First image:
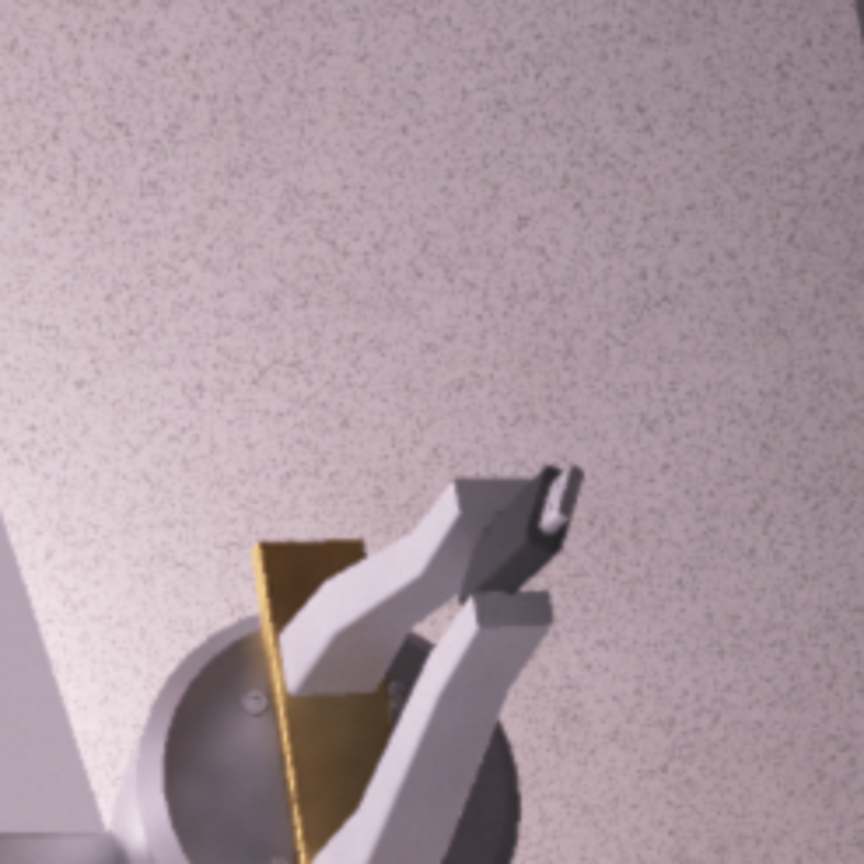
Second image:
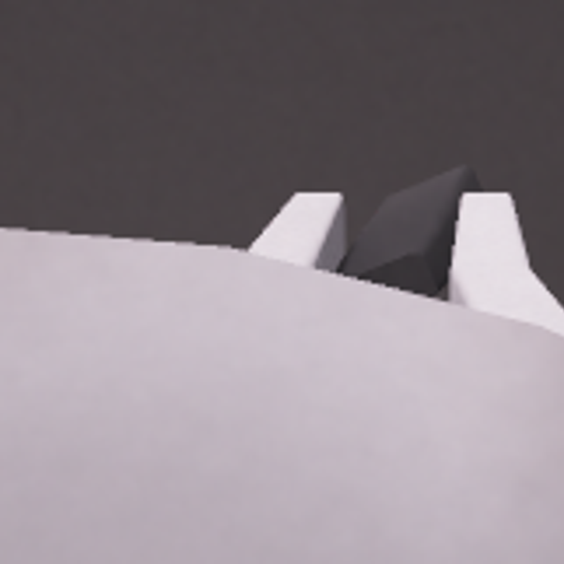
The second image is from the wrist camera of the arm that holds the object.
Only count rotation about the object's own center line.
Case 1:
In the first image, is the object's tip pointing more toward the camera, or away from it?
Toward
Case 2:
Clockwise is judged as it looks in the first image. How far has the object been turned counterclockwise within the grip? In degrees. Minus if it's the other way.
-24
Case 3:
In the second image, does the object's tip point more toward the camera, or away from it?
Away
